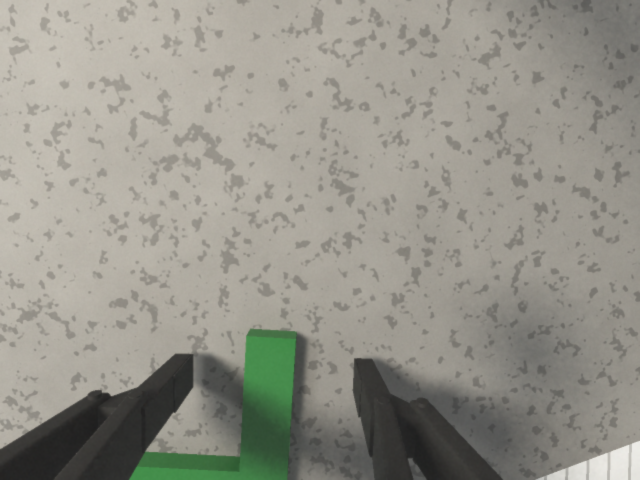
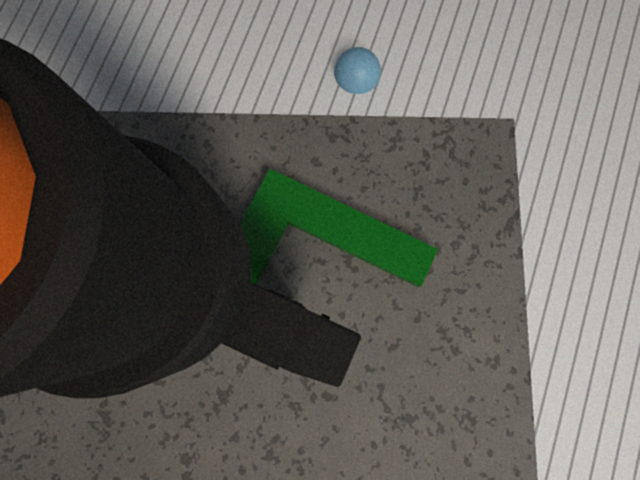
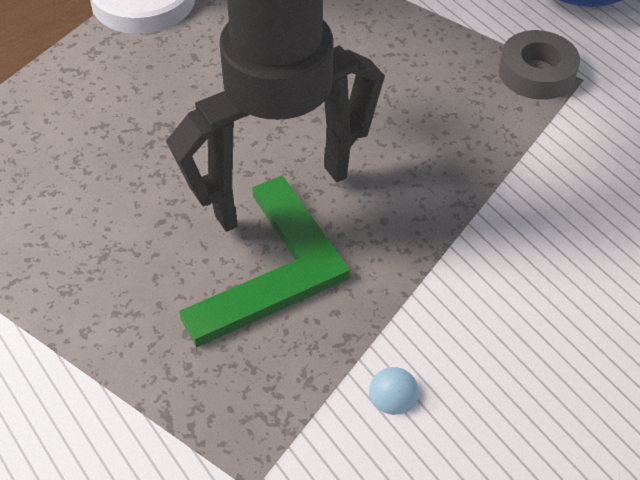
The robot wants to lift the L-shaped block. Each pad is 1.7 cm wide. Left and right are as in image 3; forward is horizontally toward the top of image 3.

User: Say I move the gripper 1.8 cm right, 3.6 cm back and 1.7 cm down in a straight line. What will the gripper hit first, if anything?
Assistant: The table
